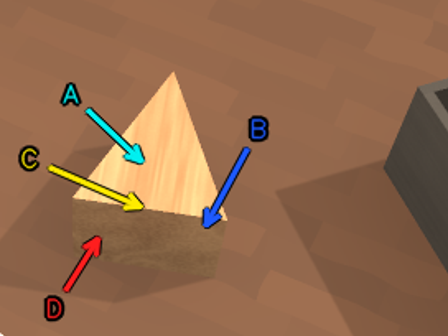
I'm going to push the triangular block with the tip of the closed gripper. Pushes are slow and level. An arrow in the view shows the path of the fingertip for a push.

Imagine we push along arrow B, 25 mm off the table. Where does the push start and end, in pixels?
From (246, 150) to (206, 224)

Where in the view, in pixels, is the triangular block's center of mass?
(154, 191)

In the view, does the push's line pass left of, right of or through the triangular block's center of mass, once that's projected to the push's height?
Right of it

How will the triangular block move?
It slides, and turns clockwise by about 20° (seen from above).
